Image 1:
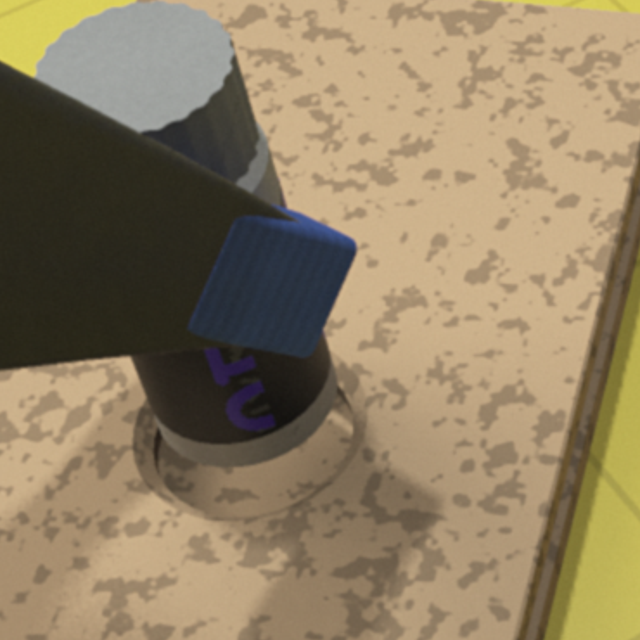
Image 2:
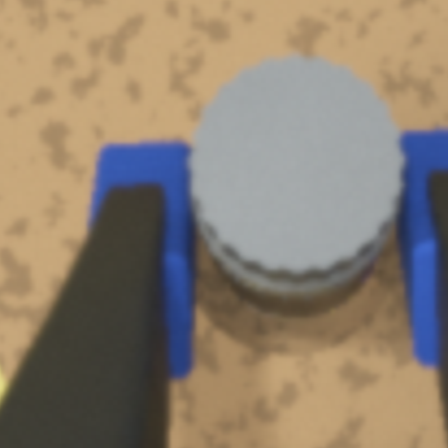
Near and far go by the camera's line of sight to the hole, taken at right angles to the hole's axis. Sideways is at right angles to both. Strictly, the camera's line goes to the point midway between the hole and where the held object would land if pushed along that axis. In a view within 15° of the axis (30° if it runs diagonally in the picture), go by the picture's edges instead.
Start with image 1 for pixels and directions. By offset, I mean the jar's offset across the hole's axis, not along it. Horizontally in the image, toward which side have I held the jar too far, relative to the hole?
The right.

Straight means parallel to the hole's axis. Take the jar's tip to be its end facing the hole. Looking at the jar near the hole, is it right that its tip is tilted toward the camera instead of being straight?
Yes

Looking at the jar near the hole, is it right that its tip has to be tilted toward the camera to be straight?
No

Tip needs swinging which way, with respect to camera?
Away from the camera.
